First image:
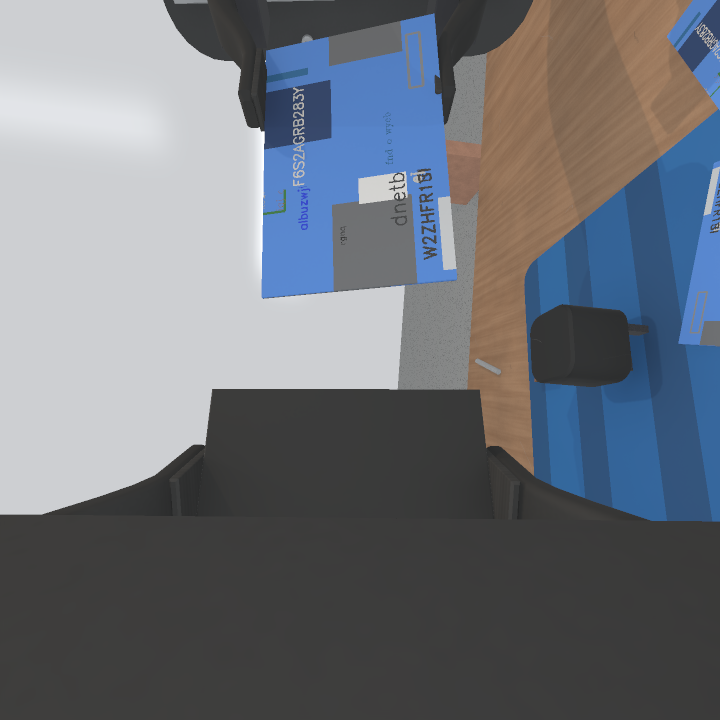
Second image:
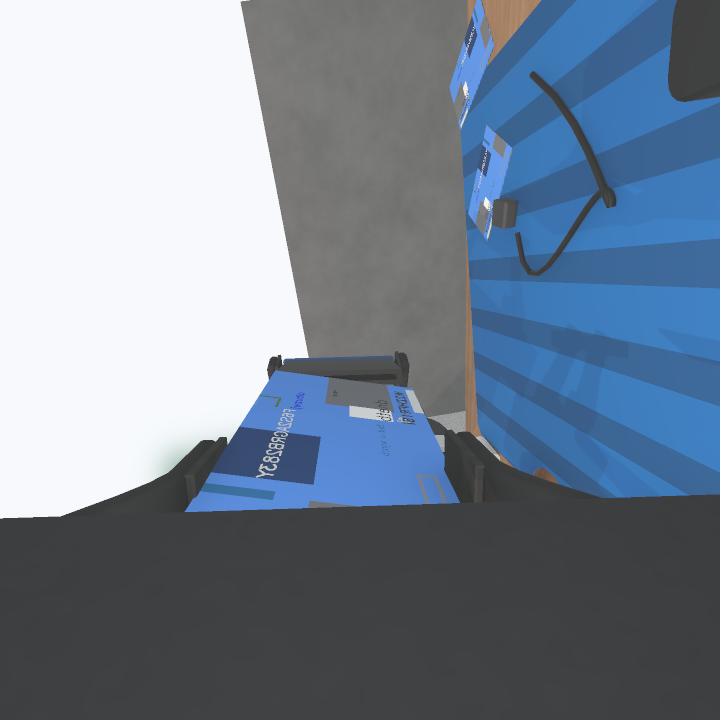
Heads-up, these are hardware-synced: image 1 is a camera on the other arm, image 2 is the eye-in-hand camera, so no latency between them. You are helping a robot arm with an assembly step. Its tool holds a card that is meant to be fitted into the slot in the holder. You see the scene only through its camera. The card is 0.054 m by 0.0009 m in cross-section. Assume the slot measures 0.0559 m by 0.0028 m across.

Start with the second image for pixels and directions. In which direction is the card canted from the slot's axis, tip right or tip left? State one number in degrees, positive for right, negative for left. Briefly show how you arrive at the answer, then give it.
Tip at (343,380)
50 mm back along its center line: (341,443)
If it were straight, that would be at (346,419)
The difference has a component of 4.8 px left
At about 3.88 px/mm, that's 4.8 / 3.88 = 1.2 mm
Its tail end leans asin(1.2 / 50) = 1° that way, so its tip points right
Answer: 1

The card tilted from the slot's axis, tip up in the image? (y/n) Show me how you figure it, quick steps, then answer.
Tip at (343,380)
50 mm back along its center line: (341,443)
If it were straight, that would be at (346,419)
The difference has a component of 24.6 px down in the image
At about 3.71 px/mm, that's 24.6 / 3.71 = 6.6 mm
Its tail end leans asin(6.6 / 50) = 8° that way, so its tip points up in the image
Answer: yes

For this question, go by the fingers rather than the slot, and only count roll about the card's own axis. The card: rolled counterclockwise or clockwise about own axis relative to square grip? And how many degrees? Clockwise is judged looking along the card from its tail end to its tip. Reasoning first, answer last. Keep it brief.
Across its tip, its midline runs from (278,371) to (408,388)
Square in the fingers, that would run from (278,381) to (409,378)
So it's rolled about 9° clockwise
Answer: 9 deg clockwise

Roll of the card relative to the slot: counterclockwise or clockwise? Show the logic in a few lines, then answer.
Across its tip, its midline runs from (278,371) to (408,388)
Matched to the slot, that would run from (278,381) to (409,378)
So it's rolled about 9° clockwise
Answer: clockwise

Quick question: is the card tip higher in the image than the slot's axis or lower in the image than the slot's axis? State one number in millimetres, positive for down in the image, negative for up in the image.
-5.3

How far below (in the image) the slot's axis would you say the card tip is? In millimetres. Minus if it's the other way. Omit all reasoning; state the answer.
-5.3

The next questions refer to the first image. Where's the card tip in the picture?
(354,289)

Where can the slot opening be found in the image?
(345,393)

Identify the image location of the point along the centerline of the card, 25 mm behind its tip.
(352,207)

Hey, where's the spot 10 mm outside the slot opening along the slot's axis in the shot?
(345,353)

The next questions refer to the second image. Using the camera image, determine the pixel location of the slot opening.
(338,378)

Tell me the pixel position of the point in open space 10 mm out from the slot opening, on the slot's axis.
(338,382)

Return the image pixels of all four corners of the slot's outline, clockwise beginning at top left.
(279,377), (396,373), (397,379), (280,383)

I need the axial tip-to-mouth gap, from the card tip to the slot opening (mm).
30.4

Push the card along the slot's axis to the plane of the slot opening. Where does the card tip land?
(343,367)

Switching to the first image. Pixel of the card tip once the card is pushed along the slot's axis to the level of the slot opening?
(355,398)

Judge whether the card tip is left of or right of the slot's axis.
right

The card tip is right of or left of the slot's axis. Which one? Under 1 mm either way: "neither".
right
